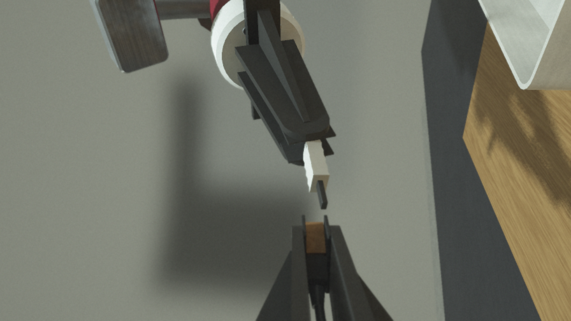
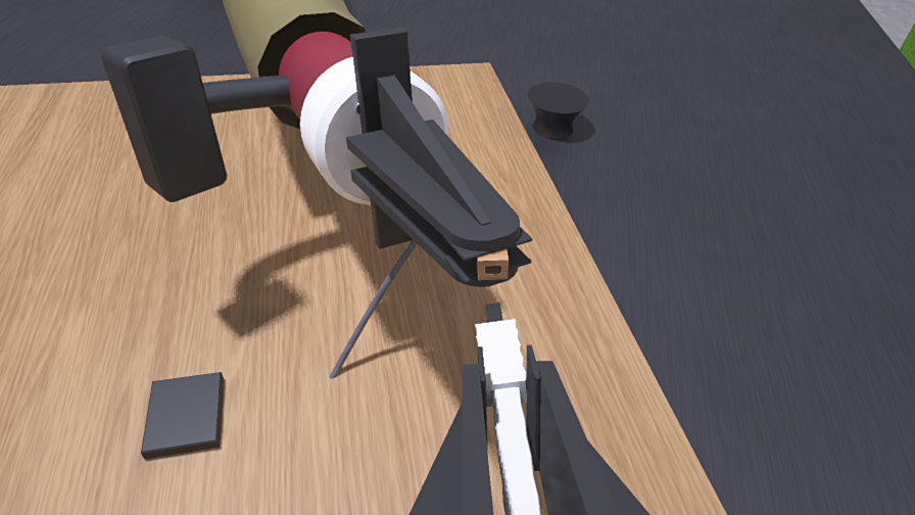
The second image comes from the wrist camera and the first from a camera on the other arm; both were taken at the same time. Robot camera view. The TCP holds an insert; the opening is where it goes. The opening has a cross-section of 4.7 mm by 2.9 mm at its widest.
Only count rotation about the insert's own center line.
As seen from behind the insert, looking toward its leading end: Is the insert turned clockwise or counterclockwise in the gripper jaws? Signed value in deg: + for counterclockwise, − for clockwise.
6
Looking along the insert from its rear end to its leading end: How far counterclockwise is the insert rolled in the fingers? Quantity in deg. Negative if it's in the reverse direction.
6
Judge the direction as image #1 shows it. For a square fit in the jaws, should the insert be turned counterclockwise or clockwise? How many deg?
6° counterclockwise
